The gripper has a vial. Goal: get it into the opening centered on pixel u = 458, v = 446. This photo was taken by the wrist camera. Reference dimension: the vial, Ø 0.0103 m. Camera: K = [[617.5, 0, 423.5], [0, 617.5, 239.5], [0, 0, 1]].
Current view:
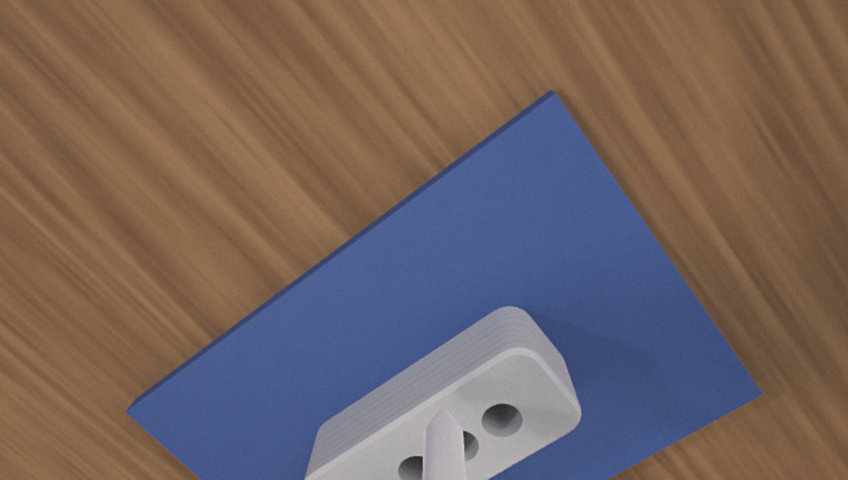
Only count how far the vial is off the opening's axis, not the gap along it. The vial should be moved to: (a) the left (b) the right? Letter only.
b

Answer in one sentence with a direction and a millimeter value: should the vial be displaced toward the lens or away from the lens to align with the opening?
It should be displaced 20.5 mm away from the lens.

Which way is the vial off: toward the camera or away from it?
Toward the camera, 20.5 mm.
